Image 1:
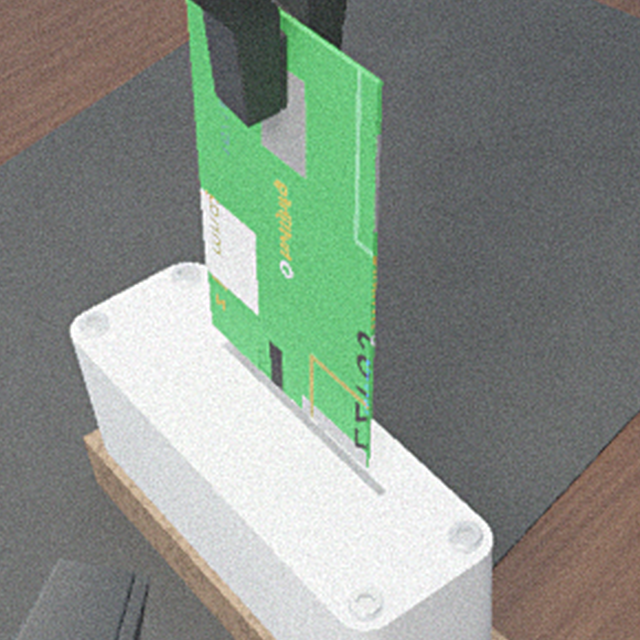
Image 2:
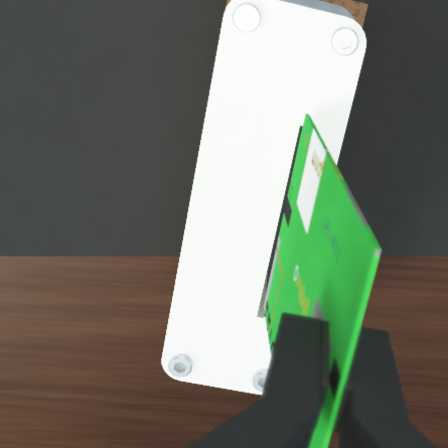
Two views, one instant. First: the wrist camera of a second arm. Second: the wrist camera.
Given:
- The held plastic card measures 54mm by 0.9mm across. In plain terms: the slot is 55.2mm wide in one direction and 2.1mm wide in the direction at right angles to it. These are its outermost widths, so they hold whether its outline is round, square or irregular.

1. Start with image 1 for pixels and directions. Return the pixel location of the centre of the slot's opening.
[300, 414]

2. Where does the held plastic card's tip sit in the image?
[286, 393]

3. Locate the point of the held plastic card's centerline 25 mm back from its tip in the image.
[284, 299]

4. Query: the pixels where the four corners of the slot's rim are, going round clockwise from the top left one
[221, 345], [229, 341], [386, 490], [378, 496]

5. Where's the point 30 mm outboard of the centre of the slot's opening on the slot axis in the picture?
[285, 308]

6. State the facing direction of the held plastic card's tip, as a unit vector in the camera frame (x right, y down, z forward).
[-0.05, 0.69, 0.73]

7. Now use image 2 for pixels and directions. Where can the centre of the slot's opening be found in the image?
[281, 226]

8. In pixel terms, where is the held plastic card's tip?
[285, 214]

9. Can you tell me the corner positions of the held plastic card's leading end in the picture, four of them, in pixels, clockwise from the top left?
[304, 118], [307, 119], [267, 301], [264, 301]

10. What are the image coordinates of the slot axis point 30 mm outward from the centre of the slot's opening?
[279, 272]

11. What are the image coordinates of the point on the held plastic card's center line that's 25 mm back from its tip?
[295, 252]

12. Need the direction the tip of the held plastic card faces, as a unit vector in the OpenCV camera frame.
[-0.15, -0.39, 0.91]

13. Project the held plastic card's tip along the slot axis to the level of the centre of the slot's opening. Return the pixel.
[285, 210]

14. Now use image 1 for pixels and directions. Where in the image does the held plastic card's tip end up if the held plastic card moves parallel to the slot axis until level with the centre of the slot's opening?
[288, 402]

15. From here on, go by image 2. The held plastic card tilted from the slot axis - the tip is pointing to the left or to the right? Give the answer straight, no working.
Left

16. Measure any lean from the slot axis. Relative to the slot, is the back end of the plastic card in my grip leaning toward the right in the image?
Yes

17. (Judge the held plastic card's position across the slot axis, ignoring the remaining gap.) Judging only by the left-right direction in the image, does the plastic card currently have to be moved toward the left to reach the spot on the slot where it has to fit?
Yes

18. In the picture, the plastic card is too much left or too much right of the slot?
Too much right

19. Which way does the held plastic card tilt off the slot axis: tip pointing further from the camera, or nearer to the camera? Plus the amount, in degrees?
1.0° nearer

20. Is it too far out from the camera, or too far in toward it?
Too far in toward the camera, 4.4 mm.

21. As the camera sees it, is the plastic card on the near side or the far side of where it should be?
the near side
